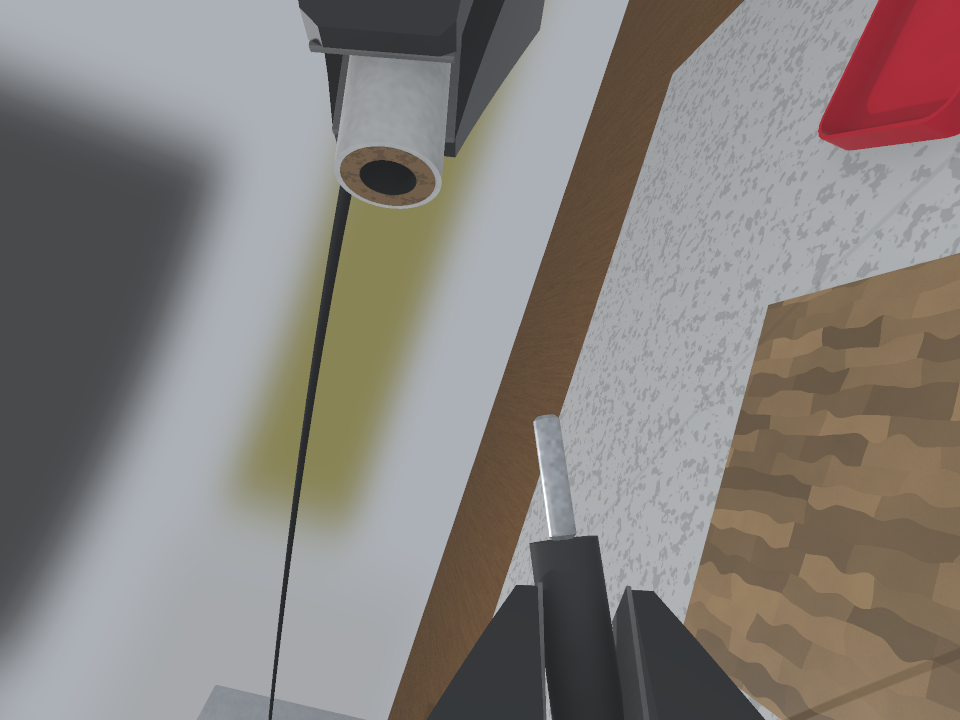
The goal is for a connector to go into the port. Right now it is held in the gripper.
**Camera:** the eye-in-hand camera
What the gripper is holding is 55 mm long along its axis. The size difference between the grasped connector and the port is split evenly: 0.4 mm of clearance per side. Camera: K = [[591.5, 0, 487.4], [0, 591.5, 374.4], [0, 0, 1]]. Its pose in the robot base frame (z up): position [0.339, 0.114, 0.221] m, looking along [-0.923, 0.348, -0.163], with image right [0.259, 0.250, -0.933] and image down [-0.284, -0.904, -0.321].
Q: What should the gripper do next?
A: Tilt the connector's tail end 9° left and 4° closer to the camera, pivoting on its tip. Move the connector 18.1 mm left and 44.6 mm closer to the camera. Then guide it straight in.
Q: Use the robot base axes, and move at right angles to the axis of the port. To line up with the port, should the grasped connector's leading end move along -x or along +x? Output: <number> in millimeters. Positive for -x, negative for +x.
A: -38.8
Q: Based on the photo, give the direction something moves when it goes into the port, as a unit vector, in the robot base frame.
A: [0.00, 0.98, 0.22]
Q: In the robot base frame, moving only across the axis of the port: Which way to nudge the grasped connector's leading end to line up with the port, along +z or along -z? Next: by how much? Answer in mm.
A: +z, 27.8 mm
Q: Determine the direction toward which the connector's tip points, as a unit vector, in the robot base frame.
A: [0.02, 0.93, 0.38]
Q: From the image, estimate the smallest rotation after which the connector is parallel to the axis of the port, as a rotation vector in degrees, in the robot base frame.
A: [-10, 0, 1]
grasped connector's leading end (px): (545, 416)
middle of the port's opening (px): (388, 178)
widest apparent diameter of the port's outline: 58 px
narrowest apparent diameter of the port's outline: 34 px
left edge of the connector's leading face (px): (536, 417)
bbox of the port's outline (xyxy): [359, 159, 416, 195]
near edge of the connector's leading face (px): (546, 414)
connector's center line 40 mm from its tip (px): (587, 708)
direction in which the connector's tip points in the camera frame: [-0.12, -0.96, 0.24]
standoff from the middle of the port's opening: 8.7 mm
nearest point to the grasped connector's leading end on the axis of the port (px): (377, 271)
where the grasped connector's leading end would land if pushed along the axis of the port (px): (546, 362)
